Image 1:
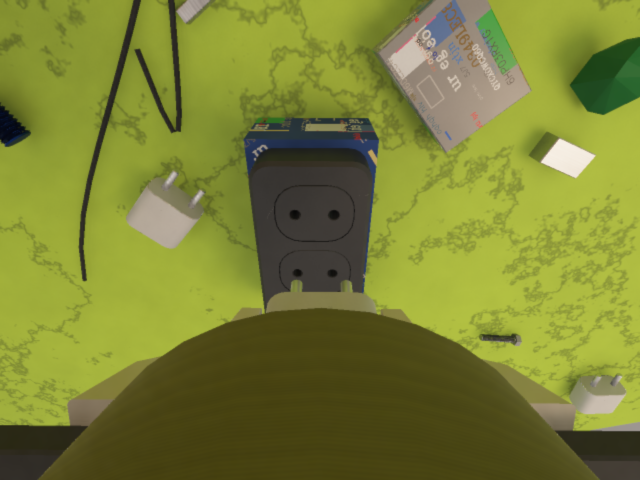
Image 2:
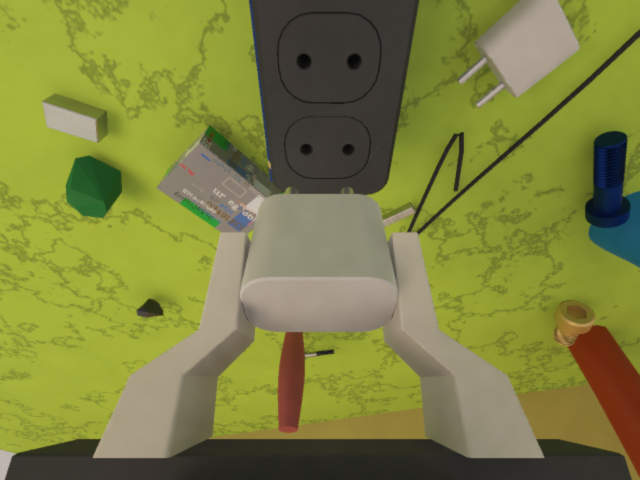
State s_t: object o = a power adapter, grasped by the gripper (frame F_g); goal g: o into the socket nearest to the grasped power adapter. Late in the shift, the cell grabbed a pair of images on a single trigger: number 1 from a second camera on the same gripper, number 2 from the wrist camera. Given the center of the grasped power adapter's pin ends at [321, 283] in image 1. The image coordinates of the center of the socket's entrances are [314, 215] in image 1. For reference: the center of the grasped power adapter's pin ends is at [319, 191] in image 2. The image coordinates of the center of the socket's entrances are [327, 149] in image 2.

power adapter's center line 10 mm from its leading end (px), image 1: [321, 301]
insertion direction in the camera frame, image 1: [0.01, -0.55, 0.84]
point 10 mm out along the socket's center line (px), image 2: [327, 161]
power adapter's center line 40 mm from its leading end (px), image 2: [319, 281]
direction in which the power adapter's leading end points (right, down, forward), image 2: [0.00, -0.69, 0.73]
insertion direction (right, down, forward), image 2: [0.00, -0.69, 0.73]
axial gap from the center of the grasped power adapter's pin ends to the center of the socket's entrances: 42.3 mm
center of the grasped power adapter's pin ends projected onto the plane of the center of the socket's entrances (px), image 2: [319, 135]
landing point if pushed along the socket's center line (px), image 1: [321, 227]
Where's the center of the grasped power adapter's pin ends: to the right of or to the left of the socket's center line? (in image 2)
left
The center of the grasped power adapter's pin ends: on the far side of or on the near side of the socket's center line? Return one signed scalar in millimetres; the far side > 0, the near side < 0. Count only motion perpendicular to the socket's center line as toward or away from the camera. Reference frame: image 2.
-7.0
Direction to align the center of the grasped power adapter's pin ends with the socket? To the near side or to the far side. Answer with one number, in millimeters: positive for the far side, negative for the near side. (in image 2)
7.0
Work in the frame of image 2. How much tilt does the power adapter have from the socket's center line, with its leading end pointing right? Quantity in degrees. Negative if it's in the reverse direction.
0
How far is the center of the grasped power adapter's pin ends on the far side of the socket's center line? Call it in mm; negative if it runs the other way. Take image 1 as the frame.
6.8
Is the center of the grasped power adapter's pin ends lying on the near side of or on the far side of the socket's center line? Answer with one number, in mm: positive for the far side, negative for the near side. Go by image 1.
6.8
